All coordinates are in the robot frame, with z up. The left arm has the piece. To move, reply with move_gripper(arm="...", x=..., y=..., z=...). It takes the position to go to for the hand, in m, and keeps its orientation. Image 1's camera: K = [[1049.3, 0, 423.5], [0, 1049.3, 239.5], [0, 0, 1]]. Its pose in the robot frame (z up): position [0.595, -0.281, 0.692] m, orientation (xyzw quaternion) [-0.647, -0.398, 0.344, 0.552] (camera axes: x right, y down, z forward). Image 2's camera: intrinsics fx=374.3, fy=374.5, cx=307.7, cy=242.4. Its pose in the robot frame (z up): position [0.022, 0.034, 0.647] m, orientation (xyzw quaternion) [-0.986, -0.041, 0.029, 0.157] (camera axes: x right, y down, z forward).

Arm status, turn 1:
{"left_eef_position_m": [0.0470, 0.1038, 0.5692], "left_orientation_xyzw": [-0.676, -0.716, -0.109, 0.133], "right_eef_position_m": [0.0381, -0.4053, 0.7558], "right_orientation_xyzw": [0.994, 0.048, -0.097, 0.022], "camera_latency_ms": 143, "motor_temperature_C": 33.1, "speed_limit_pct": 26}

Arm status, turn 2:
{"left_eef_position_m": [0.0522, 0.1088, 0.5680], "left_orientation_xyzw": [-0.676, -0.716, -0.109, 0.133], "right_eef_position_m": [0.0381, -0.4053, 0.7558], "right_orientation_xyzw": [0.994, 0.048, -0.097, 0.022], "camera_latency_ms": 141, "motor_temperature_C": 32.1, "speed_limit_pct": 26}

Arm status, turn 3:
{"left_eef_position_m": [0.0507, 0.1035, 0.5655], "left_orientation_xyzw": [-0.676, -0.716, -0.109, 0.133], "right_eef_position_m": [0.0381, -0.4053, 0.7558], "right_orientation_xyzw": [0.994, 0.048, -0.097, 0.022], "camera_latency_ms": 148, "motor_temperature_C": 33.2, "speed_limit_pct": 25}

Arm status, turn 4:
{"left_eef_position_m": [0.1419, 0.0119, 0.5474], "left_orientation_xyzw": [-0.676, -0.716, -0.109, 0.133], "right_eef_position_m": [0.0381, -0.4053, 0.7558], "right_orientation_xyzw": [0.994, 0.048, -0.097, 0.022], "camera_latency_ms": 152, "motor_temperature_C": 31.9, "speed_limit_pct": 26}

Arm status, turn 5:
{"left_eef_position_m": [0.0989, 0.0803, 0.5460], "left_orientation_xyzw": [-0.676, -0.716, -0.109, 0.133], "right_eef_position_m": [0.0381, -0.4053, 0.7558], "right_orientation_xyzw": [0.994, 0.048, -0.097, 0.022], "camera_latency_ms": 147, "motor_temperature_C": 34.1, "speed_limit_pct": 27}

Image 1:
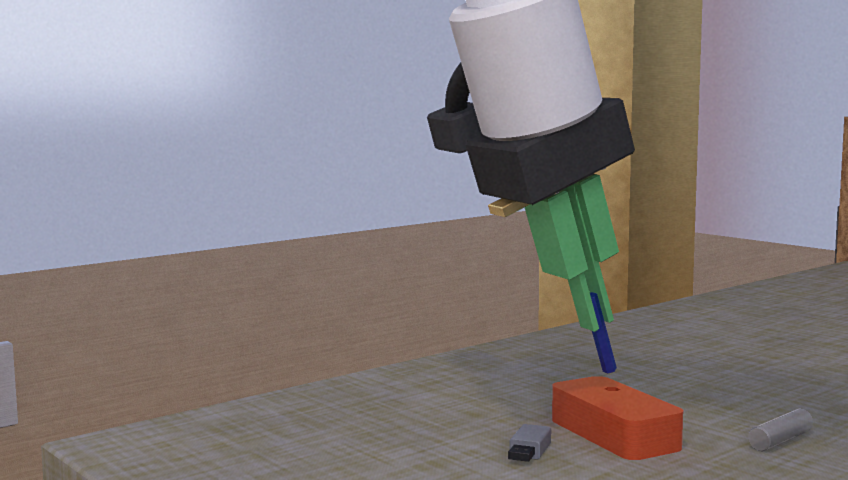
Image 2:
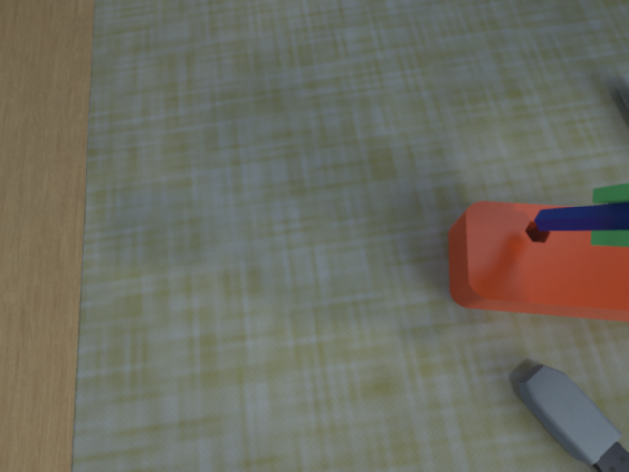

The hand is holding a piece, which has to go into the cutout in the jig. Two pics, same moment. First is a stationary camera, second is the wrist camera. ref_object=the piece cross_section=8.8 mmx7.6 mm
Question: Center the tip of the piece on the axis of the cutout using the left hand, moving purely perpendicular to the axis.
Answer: move_gripper(arm="left", x=0.1018, y=0.0801, z=0.5460)

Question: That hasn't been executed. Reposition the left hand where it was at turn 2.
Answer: move_gripper(arm="left", x=0.0522, y=0.1088, z=0.5680)

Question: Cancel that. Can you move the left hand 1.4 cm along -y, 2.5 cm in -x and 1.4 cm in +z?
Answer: move_gripper(arm="left", x=0.0739, y=0.0663, z=0.5600)
